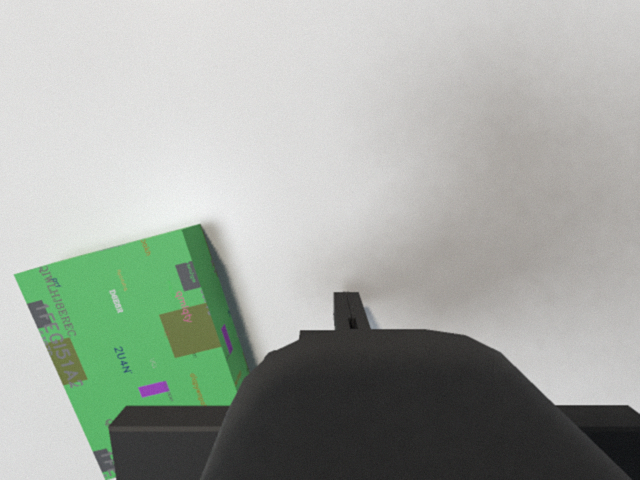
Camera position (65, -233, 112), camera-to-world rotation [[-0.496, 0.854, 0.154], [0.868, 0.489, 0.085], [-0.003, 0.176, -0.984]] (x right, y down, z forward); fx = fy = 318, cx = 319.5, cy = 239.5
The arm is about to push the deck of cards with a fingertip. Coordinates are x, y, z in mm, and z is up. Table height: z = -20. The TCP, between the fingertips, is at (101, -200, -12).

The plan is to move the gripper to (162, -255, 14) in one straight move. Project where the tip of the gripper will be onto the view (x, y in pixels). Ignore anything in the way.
(122, 400)

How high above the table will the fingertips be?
34 mm

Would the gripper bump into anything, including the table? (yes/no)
no

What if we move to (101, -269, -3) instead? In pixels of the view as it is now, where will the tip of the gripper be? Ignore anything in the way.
(183, 221)
